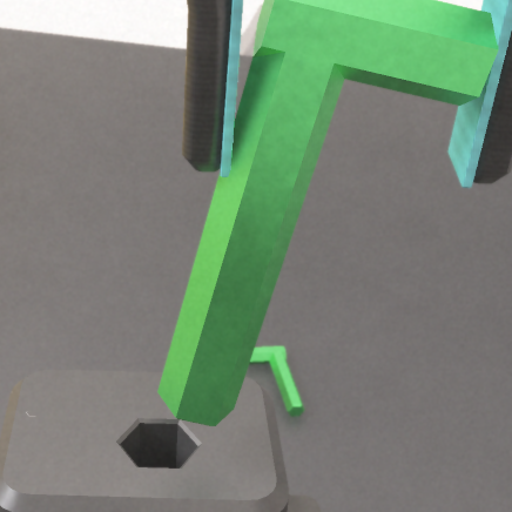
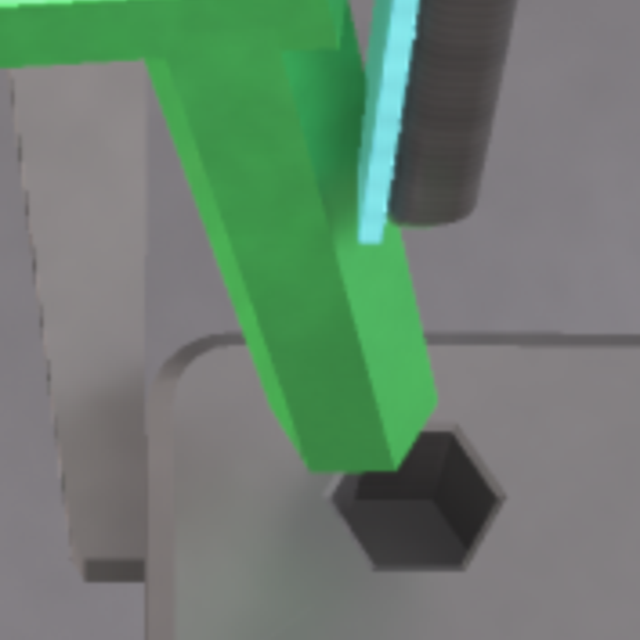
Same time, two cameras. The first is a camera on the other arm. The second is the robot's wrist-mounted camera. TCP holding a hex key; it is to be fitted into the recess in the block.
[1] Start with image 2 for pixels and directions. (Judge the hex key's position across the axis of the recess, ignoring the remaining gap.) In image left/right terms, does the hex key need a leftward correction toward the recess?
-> No
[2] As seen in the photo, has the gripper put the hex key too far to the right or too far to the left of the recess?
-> It has put it too far to the left.
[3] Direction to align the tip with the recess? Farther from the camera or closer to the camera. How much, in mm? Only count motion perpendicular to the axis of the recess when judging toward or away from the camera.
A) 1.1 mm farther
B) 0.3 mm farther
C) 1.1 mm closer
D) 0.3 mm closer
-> C
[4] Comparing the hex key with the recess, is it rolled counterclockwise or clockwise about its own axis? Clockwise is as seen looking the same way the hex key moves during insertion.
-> Clockwise
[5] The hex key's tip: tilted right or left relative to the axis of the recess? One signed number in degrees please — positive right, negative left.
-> 11
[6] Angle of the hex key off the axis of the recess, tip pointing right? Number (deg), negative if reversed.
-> 11
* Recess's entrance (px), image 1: [159, 442]
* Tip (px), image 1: [194, 404]
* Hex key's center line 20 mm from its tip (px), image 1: [237, 265]
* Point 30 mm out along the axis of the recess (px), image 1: [166, 235]
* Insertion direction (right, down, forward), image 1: [-0.02, 0.89, 0.46]
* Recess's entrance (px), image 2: [414, 495]
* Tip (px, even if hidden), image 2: [355, 409]
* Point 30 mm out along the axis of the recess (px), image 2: [475, 269]
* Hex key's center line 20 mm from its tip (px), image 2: [308, 251]
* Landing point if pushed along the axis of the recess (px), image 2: [344, 462]
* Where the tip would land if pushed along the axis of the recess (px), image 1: [191, 454]
